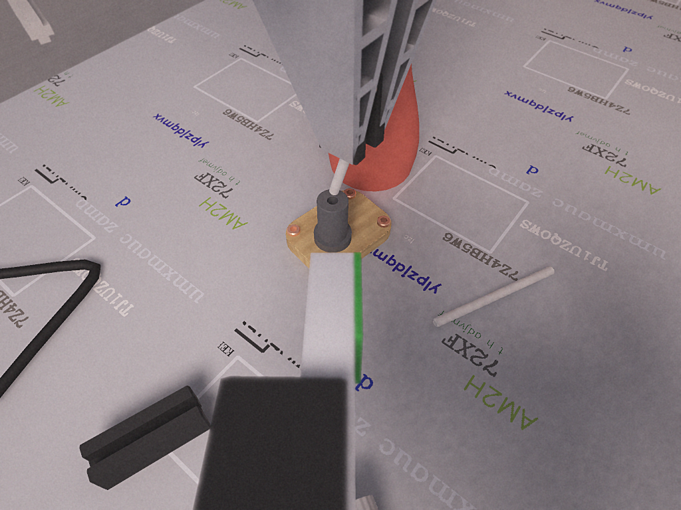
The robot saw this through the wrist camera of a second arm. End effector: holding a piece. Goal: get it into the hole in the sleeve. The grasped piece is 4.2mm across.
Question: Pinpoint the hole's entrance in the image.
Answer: [332, 200]
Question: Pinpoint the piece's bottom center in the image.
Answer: [333, 191]
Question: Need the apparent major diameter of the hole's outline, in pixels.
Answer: 11
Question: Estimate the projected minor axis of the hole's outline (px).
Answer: 8
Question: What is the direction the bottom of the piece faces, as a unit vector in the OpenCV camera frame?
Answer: [-0.18, 0.38, 0.91]
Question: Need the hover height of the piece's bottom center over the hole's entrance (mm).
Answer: 2.5
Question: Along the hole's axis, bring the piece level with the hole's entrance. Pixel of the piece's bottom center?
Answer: [333, 195]
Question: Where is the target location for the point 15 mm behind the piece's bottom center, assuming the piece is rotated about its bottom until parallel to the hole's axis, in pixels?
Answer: [333, 165]
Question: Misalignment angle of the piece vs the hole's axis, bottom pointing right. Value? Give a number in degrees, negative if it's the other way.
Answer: -10
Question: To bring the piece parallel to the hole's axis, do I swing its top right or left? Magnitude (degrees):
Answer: 10° left
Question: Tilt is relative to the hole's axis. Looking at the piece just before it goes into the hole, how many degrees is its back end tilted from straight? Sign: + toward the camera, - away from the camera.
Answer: +13°
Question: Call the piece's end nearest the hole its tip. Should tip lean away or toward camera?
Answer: toward
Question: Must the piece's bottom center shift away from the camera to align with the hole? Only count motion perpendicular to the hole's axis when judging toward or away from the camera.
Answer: No
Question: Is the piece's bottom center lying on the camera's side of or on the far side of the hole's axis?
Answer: Far side
